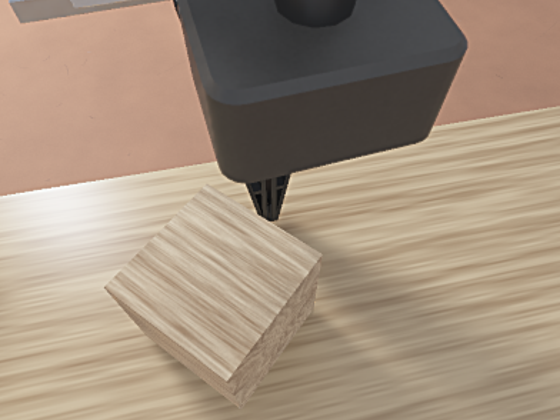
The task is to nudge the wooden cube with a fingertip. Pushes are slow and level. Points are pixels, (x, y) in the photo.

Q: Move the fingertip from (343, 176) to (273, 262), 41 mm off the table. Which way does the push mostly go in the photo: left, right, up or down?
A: down

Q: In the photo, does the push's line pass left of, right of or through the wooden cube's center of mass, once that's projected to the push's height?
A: Right of it

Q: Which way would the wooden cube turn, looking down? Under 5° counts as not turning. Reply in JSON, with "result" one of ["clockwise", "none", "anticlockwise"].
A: {"result": "clockwise"}
